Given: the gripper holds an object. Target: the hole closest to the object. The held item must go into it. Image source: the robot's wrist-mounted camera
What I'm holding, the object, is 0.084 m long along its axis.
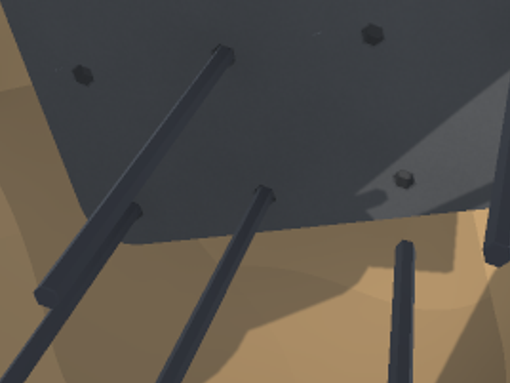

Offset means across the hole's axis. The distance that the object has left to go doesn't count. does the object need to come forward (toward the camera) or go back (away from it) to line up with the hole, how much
back, 2.1 mm
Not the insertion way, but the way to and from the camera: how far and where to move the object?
2.1 mm farther from the camera
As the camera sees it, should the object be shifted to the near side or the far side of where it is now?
the far side
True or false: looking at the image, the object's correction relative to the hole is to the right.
False
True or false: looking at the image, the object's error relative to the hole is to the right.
True
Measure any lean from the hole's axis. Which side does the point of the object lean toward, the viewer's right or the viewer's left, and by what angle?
The viewer's left, 5°
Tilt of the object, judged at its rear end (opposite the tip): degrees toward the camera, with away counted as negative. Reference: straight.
7°
